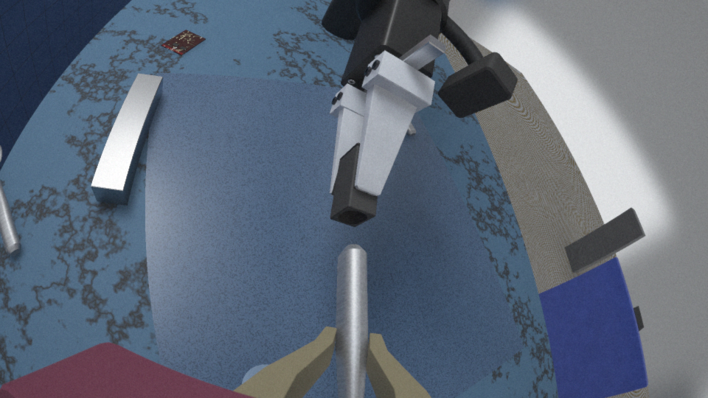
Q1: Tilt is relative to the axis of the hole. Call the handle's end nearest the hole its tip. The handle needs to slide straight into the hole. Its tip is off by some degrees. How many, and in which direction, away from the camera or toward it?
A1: 10 degrees, away from the camera.

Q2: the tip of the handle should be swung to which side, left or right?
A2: right

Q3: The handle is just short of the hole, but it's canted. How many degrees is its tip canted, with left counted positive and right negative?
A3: +6°

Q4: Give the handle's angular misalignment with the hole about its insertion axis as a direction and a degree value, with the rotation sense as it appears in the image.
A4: anticlockwise 5 deg

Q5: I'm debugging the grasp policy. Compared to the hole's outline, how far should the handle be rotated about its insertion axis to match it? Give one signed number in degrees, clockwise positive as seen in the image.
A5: 5°

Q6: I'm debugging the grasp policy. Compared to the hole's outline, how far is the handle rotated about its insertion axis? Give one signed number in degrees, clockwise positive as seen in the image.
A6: -5°

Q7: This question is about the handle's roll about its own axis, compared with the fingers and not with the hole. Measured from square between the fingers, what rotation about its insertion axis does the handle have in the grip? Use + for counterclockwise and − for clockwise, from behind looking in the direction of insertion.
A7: -24°

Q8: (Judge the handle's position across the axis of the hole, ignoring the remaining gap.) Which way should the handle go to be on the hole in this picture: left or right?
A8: left

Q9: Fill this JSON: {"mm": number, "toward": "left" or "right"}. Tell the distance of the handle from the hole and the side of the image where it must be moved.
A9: {"mm": 2.1, "toward": "left"}

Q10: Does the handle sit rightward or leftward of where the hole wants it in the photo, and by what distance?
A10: Rightward, 2.1 mm
